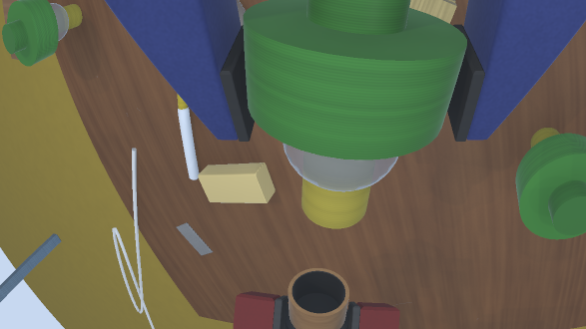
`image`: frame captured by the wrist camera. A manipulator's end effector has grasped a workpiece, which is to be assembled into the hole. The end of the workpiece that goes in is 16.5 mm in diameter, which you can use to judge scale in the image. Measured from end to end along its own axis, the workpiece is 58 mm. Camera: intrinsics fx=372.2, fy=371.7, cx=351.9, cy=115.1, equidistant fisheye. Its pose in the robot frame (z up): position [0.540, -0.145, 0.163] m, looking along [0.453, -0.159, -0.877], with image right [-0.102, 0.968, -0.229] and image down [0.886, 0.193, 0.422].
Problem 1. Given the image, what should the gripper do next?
Move the workpiece 2.3 mm left. Then slide it straight in.

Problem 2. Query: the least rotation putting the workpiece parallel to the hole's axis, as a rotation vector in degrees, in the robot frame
[0, -1, 1]

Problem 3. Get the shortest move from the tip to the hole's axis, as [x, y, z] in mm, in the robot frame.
[0.0, -2.2, 0.7]

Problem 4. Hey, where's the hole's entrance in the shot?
(318,291)

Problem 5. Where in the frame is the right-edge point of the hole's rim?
(344,293)

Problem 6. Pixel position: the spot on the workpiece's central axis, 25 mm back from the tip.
(343,121)

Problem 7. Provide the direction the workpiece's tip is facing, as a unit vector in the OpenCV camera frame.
[-0.11, 0.86, 0.49]

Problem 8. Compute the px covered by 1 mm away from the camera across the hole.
2.5

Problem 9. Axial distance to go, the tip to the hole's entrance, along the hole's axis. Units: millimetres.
37.7 mm

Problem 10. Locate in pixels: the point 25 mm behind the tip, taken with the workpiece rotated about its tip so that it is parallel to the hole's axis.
(342,120)

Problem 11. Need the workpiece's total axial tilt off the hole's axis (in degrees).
2 degrees
